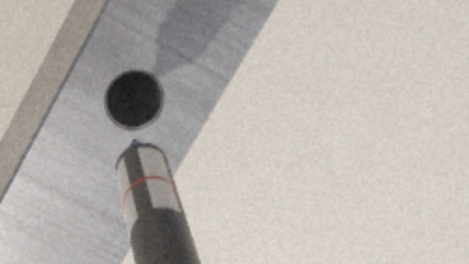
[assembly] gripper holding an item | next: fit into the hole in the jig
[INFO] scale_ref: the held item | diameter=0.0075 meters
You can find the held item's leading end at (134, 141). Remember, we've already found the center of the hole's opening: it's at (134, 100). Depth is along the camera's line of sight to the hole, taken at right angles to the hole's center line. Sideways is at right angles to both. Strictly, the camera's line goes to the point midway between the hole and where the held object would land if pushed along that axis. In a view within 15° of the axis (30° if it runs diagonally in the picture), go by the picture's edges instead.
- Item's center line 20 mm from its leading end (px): (147, 188)
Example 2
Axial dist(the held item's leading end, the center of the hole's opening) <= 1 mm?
No
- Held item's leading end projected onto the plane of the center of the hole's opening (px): (125, 116)
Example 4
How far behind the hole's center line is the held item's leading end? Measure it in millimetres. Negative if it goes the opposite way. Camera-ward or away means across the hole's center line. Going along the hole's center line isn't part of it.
2
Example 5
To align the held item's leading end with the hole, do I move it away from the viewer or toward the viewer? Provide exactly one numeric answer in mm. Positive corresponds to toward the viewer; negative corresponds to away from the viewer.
2
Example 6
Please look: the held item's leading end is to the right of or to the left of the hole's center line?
Left
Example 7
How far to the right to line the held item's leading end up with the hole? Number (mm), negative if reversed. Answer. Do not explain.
2
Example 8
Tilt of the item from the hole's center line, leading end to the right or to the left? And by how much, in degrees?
1 degree right
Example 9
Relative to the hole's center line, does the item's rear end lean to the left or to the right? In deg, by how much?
1 degree left
